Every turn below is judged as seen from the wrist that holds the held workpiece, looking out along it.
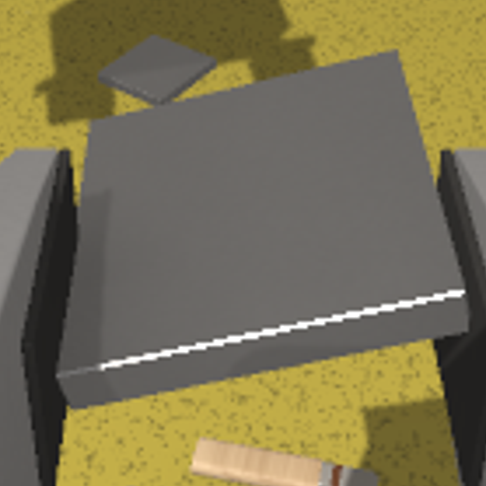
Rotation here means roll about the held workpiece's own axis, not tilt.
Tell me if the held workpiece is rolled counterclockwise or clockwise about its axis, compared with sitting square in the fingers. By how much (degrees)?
counterclockwise, 14.9°
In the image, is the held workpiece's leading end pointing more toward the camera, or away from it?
away
